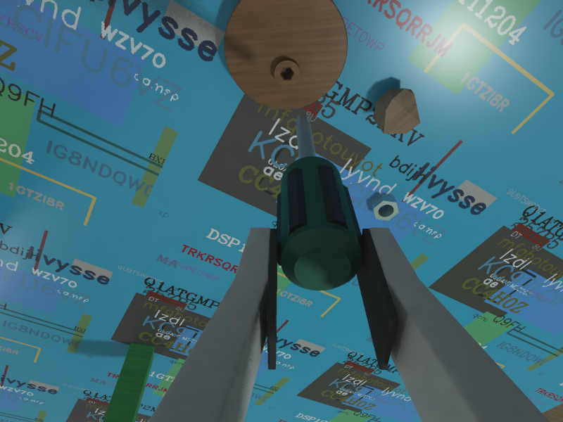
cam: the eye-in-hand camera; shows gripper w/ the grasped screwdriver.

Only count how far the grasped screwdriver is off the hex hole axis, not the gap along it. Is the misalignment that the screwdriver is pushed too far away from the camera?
Yes
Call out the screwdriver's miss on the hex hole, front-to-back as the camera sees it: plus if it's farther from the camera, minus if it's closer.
+5.5 mm
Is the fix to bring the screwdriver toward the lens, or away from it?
Toward the lens, 5.5 mm.
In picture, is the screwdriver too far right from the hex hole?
Yes
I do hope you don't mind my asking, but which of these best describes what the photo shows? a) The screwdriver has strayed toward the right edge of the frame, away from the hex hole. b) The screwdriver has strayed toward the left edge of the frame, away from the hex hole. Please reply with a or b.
a
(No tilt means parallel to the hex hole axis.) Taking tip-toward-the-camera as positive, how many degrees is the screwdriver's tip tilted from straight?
-4.8 degrees
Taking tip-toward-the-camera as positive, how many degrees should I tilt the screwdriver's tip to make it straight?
4.8 degrees
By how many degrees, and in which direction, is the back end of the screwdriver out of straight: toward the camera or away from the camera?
4.8°, toward the camera
